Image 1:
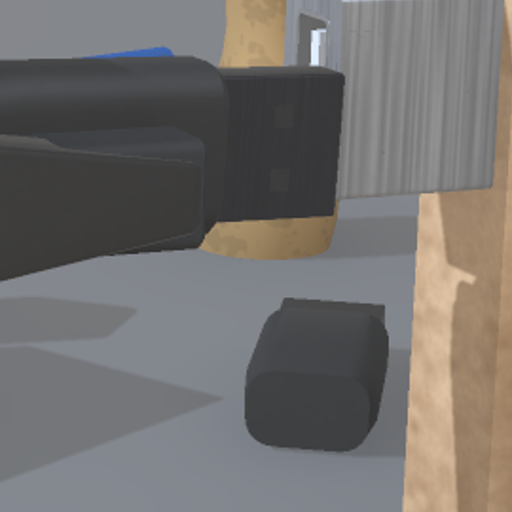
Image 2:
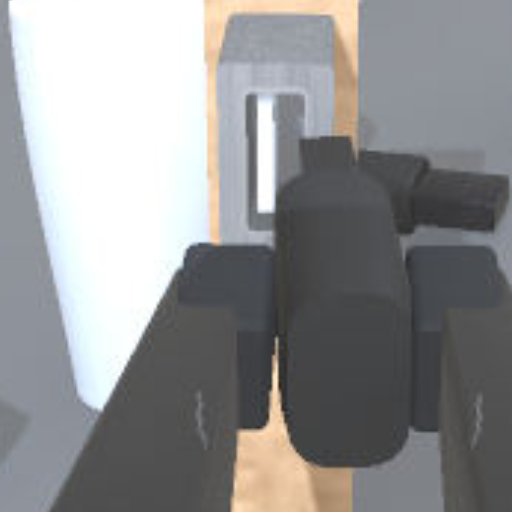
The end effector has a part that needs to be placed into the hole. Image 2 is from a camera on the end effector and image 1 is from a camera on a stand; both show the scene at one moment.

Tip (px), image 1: (327, 140)
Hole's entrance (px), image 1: (309, 89)
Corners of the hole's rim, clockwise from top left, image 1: (299, 12), (327, 21), (320, 167), (293, 155)
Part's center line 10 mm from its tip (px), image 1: (221, 144)
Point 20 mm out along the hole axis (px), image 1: (91, 101)
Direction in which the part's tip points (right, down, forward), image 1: [0.90, -0.03, 0.43]
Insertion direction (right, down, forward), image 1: [0.92, -0.05, 0.38]
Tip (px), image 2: (324, 203)
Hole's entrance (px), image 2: (275, 162)
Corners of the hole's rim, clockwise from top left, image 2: (245, 92), (304, 92), (304, 231), (247, 230)
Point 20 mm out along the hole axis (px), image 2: (265, 255)
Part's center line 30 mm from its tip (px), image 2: (344, 346)
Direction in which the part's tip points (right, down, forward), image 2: [-0.03, -0.40, 0.92]
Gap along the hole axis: 0 mm
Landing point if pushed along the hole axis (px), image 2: (324, 201)
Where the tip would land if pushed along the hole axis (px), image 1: (331, 140)
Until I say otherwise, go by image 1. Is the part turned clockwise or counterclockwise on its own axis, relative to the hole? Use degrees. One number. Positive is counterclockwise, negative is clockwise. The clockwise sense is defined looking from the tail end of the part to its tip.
0
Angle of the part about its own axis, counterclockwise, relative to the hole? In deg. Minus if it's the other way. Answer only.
0
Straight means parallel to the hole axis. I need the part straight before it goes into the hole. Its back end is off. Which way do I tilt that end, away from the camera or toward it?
Away from the camera.
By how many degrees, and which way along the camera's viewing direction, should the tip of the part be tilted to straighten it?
4° toward the camera
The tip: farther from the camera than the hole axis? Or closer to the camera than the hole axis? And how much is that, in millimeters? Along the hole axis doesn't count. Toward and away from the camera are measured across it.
Closer, 3 mm
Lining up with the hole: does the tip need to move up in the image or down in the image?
Up
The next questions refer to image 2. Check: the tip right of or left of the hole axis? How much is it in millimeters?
Right, 4 mm
